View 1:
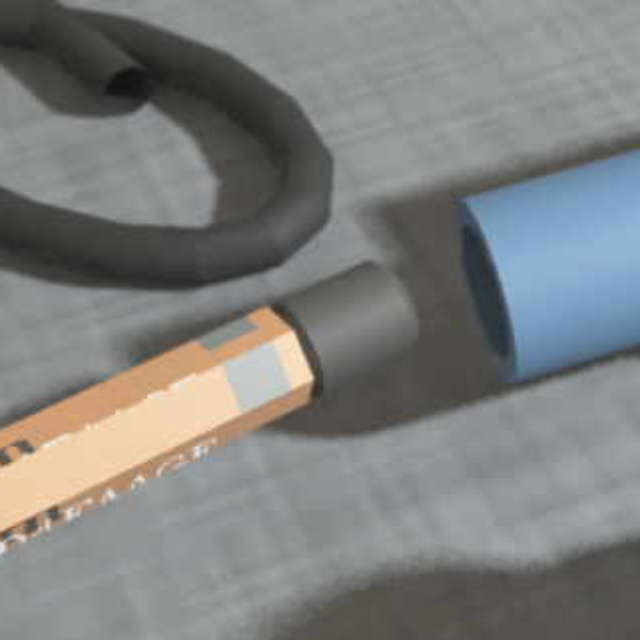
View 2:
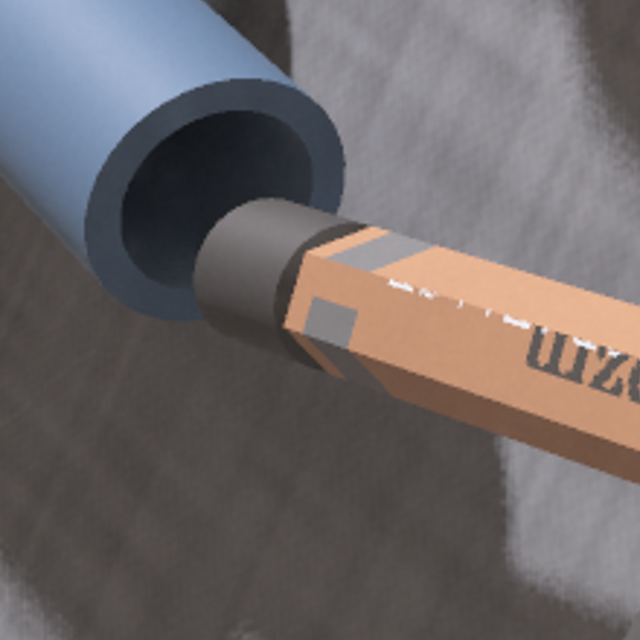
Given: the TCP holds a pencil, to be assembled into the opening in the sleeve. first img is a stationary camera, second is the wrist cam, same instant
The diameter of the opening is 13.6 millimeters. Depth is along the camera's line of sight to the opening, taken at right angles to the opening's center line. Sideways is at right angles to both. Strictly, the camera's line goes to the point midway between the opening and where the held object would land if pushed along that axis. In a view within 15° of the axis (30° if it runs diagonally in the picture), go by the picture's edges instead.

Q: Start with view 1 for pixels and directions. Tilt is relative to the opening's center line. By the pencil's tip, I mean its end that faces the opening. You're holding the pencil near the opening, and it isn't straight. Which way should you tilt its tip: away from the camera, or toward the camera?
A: toward

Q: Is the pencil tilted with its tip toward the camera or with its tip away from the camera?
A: It's tilted 13° with its tip away from the camera.

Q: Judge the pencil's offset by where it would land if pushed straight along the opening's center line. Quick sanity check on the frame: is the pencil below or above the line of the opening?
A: Above

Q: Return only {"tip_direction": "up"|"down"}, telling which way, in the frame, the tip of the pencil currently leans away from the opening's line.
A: {"tip_direction": "up"}

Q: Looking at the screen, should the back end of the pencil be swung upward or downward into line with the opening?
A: upward

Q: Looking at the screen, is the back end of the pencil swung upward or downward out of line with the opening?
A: downward
